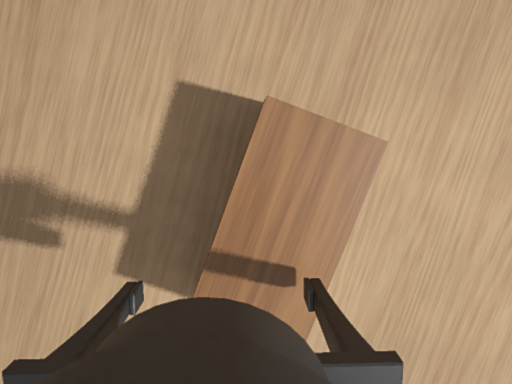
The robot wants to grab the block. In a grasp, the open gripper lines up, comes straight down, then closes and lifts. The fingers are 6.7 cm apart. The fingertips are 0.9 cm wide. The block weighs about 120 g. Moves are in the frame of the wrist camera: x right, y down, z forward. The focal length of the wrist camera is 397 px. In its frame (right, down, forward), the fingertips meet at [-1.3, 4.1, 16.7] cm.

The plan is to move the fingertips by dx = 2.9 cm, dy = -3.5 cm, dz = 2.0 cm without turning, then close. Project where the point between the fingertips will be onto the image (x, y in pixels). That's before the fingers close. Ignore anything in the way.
[290, 204]

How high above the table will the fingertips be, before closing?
1.9 cm

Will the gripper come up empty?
No.
